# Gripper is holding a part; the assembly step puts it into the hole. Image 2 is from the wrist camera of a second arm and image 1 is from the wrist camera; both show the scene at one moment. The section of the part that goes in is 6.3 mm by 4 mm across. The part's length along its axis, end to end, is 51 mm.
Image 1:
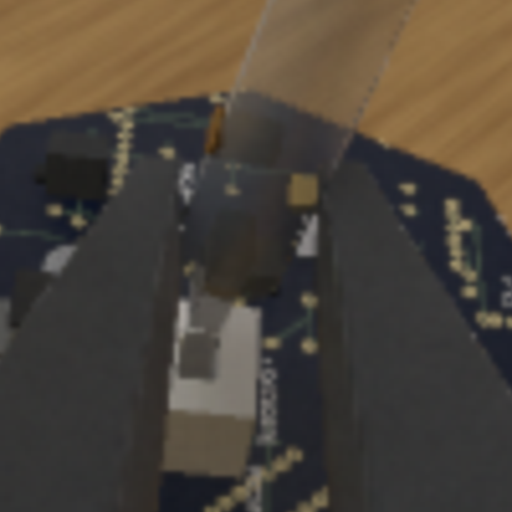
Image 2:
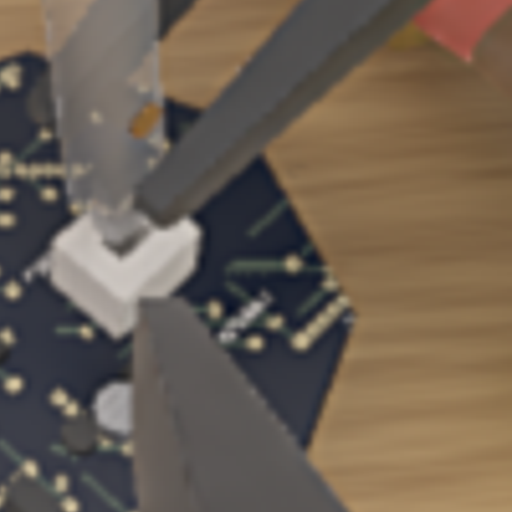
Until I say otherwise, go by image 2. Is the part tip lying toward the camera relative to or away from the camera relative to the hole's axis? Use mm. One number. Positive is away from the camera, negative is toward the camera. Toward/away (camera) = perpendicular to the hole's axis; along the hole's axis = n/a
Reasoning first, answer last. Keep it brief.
Image 2: tip at (120, 228), hole at (127, 236)
Image 1: tip at (202, 313), hole at (198, 355)
Let g be the gap along the axis, d the offset away from image 2's camera, and s the offset to the right in image 2
s ≈ -1.0 mm
In image 2 it looks 0.9 mm out along the axis: 0.5 g + 0.86 d = 0.9
In image 1 it looks 4.5 mm out along the axis: 0.64 g - 0.58 d - 0.51 s = 4.5
Solving: g = 4.7 mm, d = -1.7 mm
Answer: -1.7

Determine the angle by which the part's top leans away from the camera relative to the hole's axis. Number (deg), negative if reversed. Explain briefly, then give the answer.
Tip at (120, 228)
30 mm back along its center line: (105, 74)
If it were straight, that would be at (135, 99)
The difference has a component of 23.9 px away from the camera
At about 7.05 px/mm, that's 23.9 / 7.05 = 3.4 mm
Its top leans asin(3.4 / 30) = 7° that way, so its tip points toward the camera
Answer: 7

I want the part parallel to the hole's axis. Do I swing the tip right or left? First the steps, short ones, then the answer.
Tip at (120, 228)
30 mm back along its center line: (105, 74)
If it were straight, that would be at (135, 99)
The difference has a component of 33.0 px left
At about 8.51 px/mm, that's 33.0 / 8.51 = 3.9 mm
Its top leans asin(3.9 / 30) = 7° that way, so its tip points right
Answer: Left
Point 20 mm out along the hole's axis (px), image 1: (219, 228)
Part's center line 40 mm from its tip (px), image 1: (325, 37)
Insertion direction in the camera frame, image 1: [-0.13, 0.70, 0.70]
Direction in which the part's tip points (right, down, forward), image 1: [-0.30, 0.66, 0.69]
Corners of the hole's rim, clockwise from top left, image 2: (98, 241), (132, 211), (155, 231), (121, 261)
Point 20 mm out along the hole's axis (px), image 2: (137, 156)
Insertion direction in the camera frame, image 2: [0.00, 0.44, 0.90]
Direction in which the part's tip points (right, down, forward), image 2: [0.12, 0.55, 0.83]
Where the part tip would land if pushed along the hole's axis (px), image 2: (118, 246)
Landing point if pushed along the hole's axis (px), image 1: (197, 341)

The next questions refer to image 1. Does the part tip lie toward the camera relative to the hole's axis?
No

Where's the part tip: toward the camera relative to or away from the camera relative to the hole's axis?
Away

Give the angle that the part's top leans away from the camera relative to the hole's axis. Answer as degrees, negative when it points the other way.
0

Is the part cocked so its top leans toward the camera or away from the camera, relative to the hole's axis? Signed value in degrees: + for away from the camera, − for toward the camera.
0
